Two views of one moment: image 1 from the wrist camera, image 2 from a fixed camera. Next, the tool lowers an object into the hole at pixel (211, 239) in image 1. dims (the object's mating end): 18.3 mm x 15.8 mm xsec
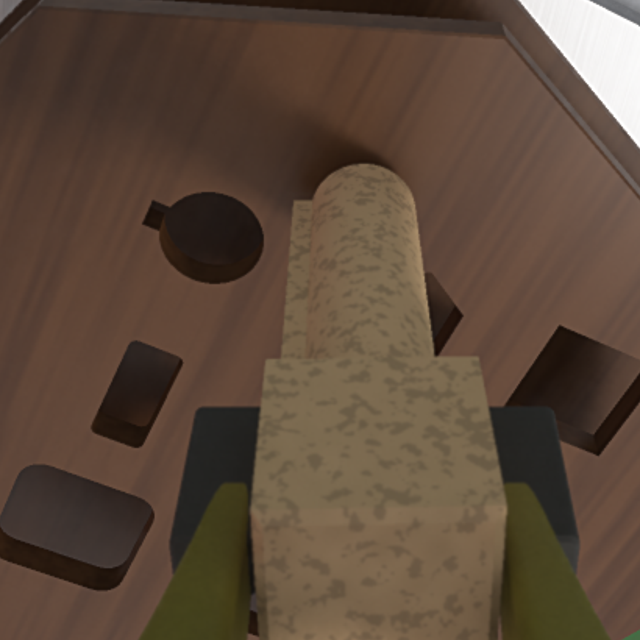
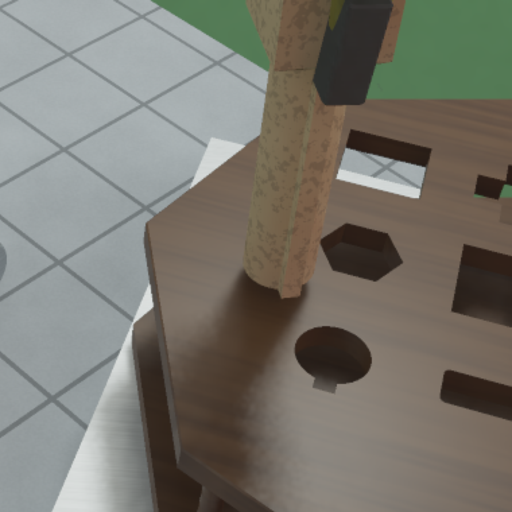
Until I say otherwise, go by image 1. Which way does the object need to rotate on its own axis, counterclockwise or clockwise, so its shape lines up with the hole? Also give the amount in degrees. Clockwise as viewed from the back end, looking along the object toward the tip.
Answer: clockwise, 26 degrees

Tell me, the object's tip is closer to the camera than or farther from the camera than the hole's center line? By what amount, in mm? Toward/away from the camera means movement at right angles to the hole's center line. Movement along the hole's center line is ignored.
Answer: closer, 9.8 mm

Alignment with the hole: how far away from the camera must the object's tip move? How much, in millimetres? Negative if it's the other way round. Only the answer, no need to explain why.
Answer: 9.8

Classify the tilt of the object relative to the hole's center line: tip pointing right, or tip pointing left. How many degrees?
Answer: left, 1 degree

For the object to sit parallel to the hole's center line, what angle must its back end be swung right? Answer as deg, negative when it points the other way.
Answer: -1

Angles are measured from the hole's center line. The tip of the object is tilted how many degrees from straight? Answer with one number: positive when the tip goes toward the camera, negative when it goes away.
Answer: -3°

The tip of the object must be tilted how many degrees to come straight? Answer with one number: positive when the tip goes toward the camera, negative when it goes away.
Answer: +3°
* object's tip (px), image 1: [363, 209]
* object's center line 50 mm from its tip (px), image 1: [370, 390]
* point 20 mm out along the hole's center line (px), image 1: [196, 306]
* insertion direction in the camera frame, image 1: [-0.01, -0.54, 0.84]
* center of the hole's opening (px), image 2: [333, 354]
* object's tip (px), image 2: [278, 267]
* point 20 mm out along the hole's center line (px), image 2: [353, 287]
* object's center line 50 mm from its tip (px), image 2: [309, 79]
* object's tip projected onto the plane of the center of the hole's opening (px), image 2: [275, 277]
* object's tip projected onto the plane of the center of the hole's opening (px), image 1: [363, 200]

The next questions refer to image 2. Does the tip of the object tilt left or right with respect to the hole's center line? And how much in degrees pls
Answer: right, 3 degrees

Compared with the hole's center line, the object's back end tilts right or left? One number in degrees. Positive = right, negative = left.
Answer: -3
